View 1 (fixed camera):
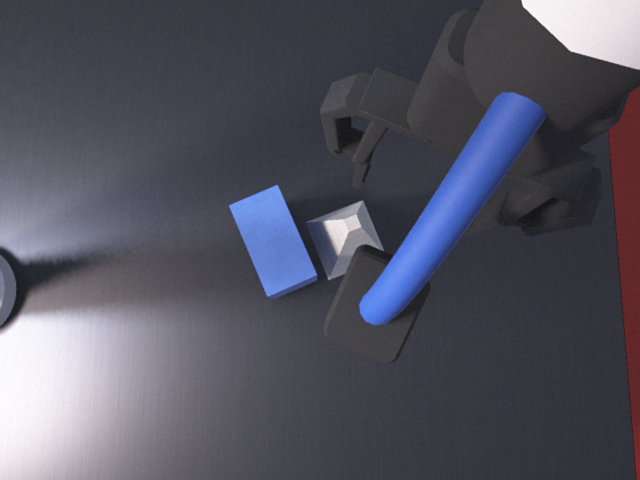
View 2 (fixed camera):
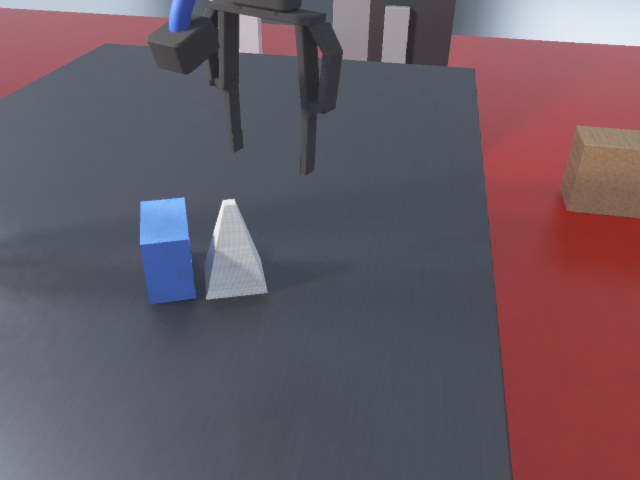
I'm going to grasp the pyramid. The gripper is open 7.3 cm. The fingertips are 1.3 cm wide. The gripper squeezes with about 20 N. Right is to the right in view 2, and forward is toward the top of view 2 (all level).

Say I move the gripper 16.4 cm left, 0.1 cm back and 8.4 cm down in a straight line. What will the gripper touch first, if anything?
The block
